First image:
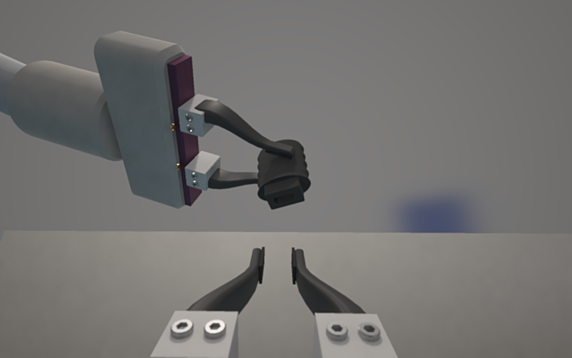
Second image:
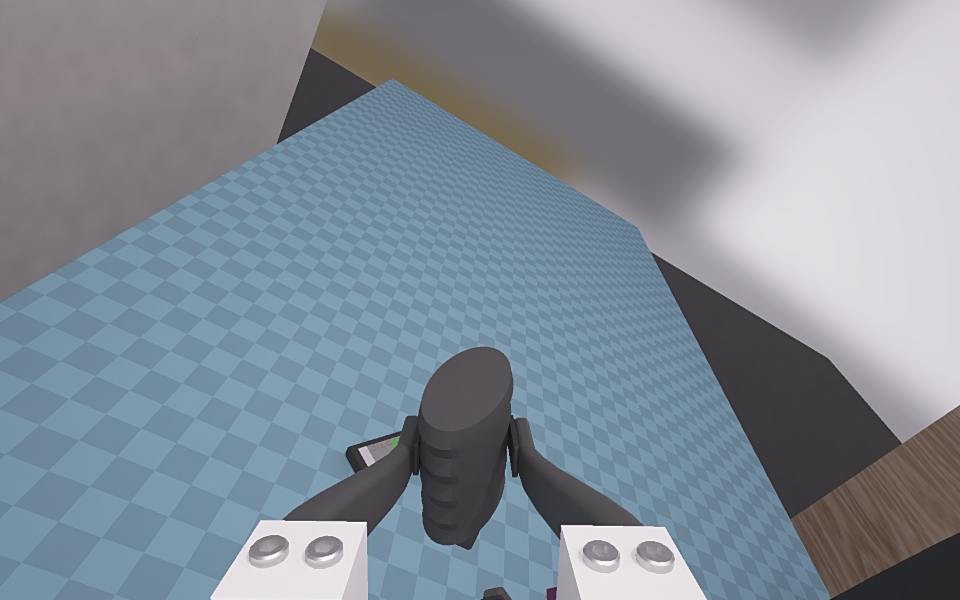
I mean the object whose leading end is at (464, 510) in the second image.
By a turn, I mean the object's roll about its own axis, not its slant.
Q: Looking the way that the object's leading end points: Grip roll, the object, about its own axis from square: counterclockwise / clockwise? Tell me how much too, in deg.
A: 24° clockwise
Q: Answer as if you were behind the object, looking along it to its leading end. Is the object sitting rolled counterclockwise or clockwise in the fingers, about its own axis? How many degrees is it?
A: 24° clockwise
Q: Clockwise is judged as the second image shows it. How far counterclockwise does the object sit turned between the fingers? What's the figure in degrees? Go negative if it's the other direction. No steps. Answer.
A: -24
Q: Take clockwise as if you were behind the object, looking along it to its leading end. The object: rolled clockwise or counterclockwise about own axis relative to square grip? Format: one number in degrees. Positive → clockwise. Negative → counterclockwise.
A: 24
